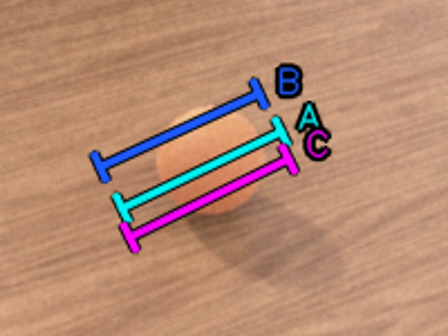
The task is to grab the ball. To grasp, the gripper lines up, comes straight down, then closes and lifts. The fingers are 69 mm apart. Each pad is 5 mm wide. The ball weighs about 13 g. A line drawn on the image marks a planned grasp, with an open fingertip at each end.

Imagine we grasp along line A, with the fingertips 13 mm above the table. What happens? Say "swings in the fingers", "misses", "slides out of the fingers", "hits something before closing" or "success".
success
